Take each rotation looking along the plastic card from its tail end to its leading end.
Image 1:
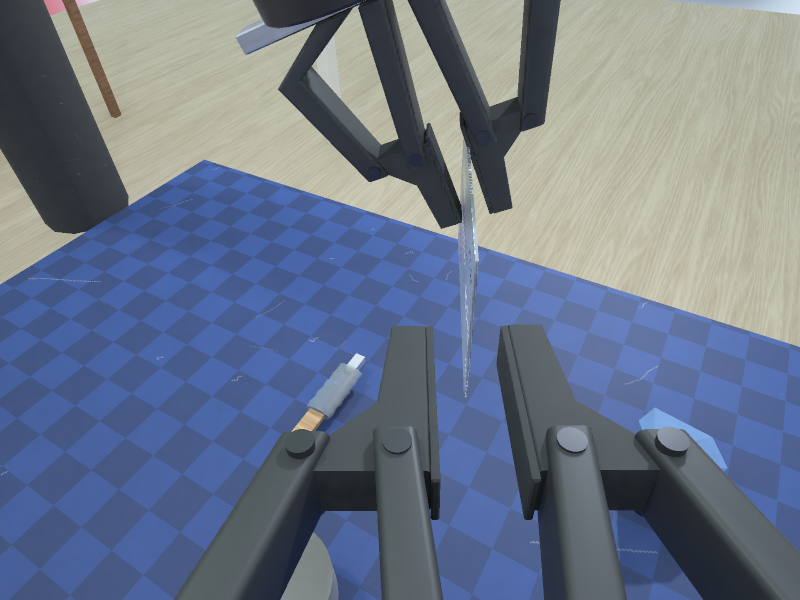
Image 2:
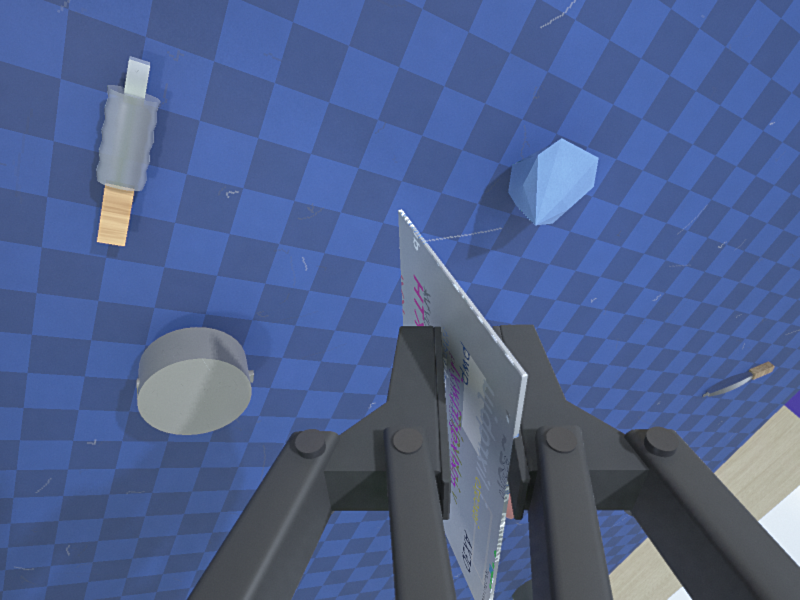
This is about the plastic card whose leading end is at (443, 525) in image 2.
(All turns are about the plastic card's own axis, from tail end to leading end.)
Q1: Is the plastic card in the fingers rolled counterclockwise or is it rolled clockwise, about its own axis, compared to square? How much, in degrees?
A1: 20° counterclockwise
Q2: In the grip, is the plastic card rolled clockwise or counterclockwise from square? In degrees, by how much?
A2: 20° counterclockwise
